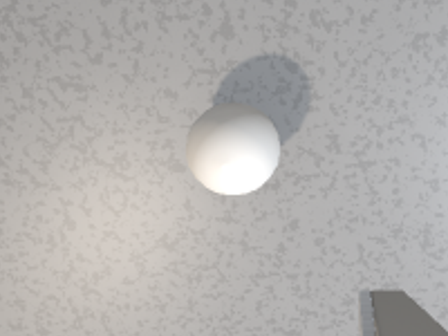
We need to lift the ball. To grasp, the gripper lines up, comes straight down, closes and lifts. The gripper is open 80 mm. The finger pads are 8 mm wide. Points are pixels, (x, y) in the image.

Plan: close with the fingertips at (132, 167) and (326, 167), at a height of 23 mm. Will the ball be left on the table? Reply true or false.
false
